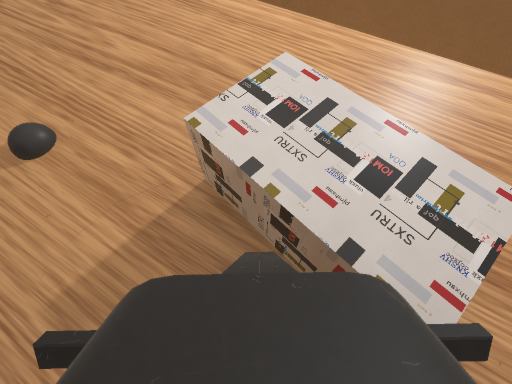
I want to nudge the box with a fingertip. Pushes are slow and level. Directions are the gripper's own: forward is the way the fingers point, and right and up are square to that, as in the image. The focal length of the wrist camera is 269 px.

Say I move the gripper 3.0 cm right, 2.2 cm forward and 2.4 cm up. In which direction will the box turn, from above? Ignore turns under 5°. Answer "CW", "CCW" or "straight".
straight

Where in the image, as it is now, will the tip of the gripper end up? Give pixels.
(312, 195)

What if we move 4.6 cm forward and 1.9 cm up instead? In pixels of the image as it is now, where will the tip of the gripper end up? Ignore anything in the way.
(258, 194)

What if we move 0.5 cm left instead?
(248, 256)

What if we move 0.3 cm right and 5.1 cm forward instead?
(263, 219)

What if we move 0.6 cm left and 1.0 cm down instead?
(248, 273)

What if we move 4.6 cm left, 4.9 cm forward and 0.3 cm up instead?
(189, 217)

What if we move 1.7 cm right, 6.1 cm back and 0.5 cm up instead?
(325, 348)
